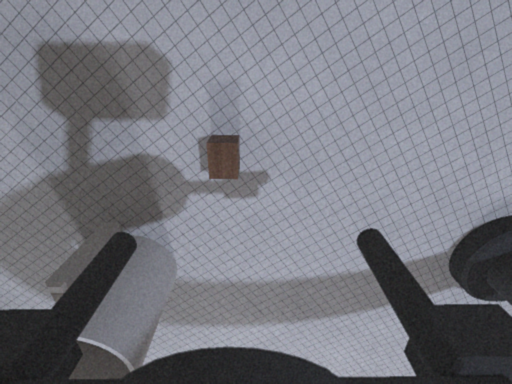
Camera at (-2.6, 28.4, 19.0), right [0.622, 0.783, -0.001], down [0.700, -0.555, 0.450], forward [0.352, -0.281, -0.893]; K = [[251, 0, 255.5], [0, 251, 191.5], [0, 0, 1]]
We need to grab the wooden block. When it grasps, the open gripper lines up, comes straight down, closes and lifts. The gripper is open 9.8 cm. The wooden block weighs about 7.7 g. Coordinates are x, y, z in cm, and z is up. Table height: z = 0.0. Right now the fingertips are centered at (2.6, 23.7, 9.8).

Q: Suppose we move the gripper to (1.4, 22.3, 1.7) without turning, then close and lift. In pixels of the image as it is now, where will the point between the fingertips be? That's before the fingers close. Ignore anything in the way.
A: (225, 169)

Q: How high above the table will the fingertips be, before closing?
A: 1.7 cm

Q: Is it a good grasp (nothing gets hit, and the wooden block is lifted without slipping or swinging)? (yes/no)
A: yes

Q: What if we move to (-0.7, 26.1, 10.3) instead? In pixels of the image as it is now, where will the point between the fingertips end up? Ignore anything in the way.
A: (239, 155)

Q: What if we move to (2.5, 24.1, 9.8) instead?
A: (251, 232)
